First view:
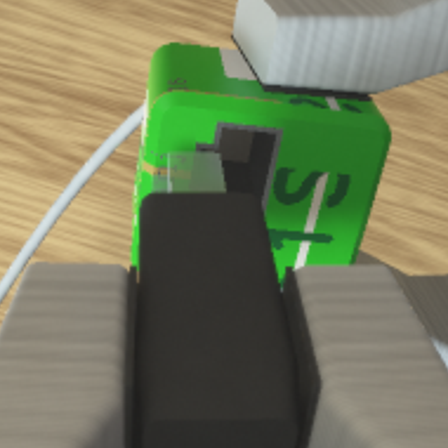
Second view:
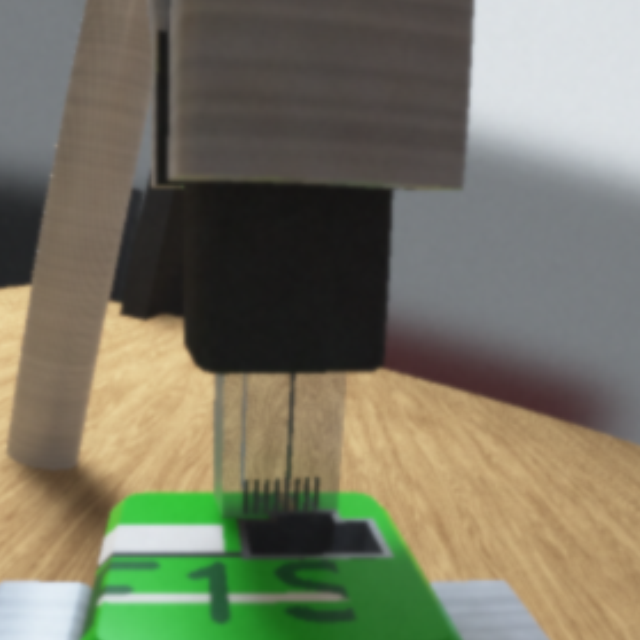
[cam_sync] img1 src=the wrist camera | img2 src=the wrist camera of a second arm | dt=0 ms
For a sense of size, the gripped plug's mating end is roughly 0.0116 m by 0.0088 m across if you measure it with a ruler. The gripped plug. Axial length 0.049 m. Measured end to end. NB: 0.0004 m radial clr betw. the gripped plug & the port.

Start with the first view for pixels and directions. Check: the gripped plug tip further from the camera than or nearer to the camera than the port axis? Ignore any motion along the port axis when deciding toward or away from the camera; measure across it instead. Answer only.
Further
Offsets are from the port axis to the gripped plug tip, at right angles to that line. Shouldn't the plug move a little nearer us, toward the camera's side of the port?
Yes
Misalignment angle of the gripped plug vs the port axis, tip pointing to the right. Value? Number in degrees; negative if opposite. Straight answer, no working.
0
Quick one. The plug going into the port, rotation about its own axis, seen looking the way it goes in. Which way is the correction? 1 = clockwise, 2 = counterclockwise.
1
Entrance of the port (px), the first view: (241, 171)
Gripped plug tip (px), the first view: (192, 190)
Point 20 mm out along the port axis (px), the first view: (258, 257)
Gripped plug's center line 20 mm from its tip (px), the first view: (200, 279)
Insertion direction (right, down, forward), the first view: [0.01, -0.47, 0.88]
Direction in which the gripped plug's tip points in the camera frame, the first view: [0.01, -0.47, 0.88]
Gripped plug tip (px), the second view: (273, 504)
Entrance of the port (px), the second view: (312, 537)
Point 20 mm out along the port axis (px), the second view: (324, 327)
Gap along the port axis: 0.9 mm
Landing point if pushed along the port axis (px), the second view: (273, 512)
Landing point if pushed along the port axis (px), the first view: (192, 186)
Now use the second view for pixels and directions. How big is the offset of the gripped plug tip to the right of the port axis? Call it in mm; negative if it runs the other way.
-4.0
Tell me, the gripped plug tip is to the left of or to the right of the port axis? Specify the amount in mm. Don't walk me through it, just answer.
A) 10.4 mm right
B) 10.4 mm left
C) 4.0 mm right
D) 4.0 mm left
D
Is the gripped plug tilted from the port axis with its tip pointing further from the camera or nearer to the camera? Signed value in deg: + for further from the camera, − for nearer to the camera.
0
